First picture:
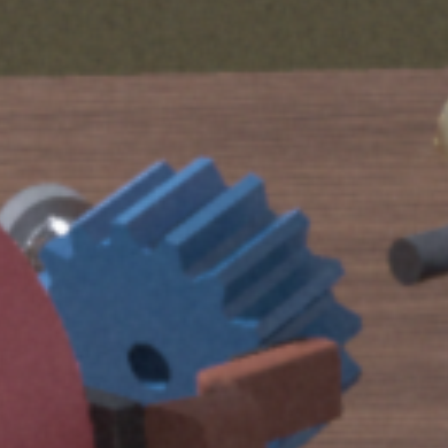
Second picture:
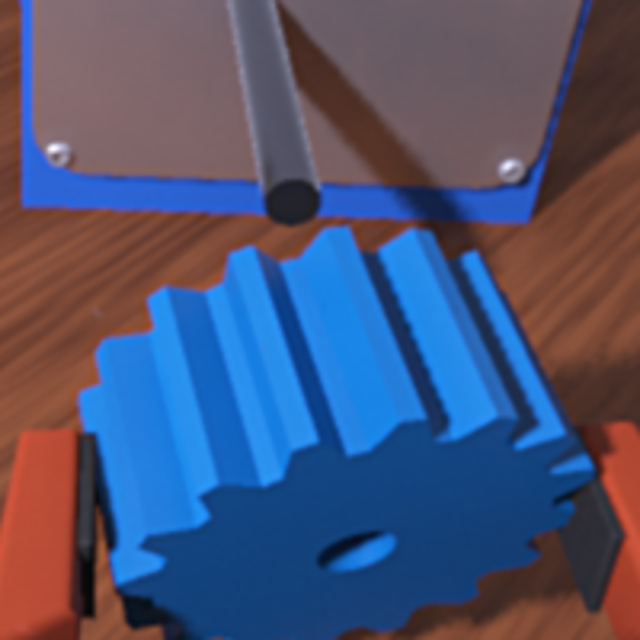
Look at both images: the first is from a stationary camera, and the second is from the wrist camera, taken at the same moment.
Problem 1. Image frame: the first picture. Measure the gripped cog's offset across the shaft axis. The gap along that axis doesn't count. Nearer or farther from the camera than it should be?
farther
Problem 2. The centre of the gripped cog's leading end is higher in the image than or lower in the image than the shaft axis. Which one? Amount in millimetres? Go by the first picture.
higher, 2 mm
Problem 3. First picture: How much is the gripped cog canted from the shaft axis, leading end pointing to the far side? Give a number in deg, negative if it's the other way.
5
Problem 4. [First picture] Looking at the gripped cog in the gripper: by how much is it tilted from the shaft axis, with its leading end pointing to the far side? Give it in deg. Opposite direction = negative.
5
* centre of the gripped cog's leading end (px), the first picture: [233, 300]
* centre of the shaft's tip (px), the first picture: [404, 262]
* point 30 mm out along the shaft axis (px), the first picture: [272, 299]
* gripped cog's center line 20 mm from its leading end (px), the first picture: [160, 357]
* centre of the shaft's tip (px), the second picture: [292, 203]
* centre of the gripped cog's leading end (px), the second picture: [294, 370]
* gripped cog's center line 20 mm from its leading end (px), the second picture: [346, 524]
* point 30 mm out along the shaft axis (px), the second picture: [322, 343]
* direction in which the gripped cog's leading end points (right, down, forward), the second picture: [-0.19, -0.73, 0.66]
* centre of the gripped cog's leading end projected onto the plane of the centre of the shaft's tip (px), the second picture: [265, 201]
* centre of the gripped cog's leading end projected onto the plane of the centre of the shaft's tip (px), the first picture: [388, 257]
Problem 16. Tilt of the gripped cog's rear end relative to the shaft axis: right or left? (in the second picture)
right
